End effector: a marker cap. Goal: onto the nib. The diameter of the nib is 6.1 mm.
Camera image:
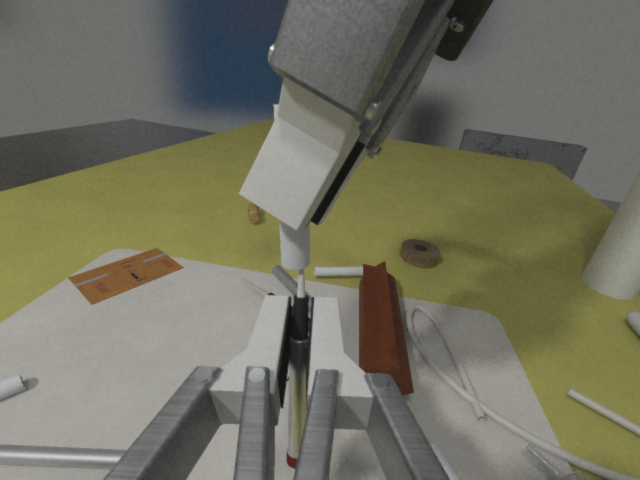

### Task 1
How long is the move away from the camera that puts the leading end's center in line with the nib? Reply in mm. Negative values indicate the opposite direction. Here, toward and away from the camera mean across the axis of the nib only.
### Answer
-1.1
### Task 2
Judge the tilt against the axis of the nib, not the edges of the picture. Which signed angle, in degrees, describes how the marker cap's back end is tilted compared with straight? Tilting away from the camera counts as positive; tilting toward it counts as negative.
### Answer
-17.1°
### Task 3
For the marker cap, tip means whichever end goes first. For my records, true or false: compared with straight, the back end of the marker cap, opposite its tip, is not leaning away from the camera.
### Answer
True
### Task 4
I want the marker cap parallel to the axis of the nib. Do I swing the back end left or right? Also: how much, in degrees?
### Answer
2.4 deg right
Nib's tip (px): [301, 268]
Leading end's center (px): [295, 263]
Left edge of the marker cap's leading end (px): [281, 263]
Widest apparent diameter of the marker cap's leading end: 29 px
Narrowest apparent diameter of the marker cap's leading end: 13 px
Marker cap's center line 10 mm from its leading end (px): [295, 237]
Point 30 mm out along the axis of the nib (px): [303, 183]
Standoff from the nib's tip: 1.6 mm
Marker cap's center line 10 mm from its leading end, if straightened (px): [296, 235]
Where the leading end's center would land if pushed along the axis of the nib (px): [295, 267]
